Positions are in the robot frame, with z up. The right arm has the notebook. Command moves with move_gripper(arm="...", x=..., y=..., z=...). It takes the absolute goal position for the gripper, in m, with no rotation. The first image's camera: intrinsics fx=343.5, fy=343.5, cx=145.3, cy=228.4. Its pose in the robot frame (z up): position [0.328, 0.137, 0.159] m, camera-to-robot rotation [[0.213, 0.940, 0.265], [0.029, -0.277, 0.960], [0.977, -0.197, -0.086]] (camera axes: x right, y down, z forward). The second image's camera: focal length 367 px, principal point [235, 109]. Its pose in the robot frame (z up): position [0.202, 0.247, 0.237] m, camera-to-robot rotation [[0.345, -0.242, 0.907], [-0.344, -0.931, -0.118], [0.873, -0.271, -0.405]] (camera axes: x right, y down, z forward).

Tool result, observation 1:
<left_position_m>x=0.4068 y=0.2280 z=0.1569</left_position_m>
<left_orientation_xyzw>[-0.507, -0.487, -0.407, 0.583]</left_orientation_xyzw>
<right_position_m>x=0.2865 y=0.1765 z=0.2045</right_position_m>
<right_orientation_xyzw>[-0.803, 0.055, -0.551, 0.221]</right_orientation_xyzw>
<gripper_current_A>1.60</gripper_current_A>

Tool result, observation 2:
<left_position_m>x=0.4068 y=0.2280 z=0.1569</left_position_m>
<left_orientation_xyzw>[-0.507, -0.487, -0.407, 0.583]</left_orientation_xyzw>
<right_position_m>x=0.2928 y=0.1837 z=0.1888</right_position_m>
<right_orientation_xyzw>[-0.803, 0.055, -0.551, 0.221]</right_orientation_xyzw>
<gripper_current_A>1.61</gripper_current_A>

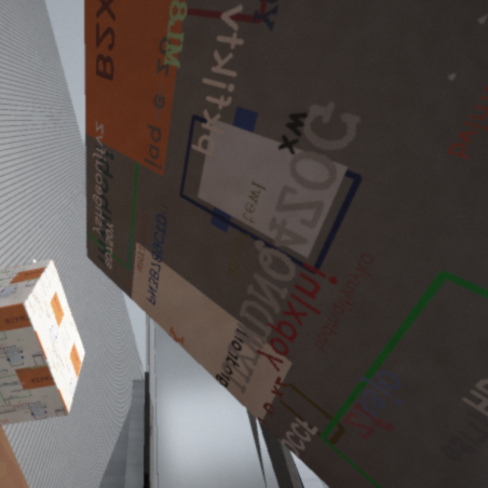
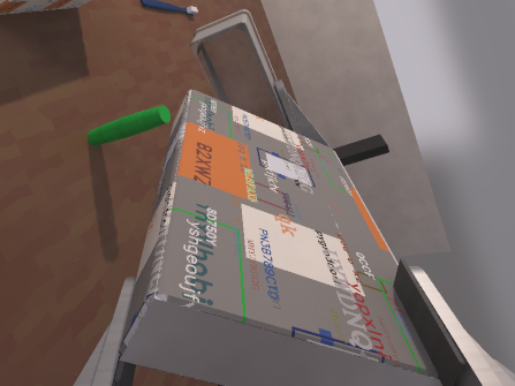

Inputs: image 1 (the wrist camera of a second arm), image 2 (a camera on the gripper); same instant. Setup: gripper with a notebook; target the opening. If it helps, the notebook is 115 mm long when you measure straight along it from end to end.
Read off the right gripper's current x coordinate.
0.2928
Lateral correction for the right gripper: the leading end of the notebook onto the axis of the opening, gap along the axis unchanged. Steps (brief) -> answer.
Now at x=0.2928 y=0.1837 z=0.1888
Move by x=-0.0022 y=0.0069 z=-0.0009
x: 0.2928 - 0.0022 = 0.2906
y: 0.1837 + 0.0069 = 0.1906
z: 0.1888 - 0.0009 = 0.1879
Final answer: move_gripper(arm="right", x=0.2906, y=0.1906, z=0.1879)
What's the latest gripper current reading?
1.61 A
